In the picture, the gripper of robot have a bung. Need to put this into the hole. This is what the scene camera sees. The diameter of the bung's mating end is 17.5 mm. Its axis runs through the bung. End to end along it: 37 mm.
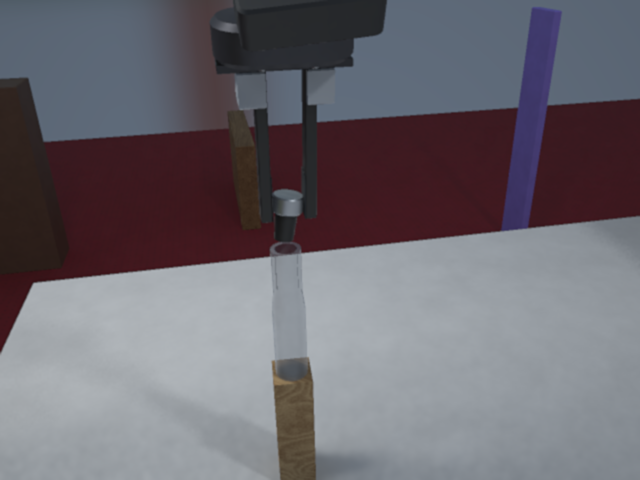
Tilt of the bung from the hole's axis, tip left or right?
left
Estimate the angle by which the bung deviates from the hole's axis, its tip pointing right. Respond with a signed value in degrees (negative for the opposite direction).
-8
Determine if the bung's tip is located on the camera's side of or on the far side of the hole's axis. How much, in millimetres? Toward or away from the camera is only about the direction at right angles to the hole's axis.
far side, 3.1 mm
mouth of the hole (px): (285, 248)
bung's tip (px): (283, 238)
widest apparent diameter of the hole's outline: 23 px
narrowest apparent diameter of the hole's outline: 11 px
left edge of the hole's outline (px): (274, 249)
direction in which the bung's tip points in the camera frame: [-0.12, 0.91, 0.40]
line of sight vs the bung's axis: 66°
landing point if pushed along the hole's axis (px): (284, 246)
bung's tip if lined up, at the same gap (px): (285, 240)
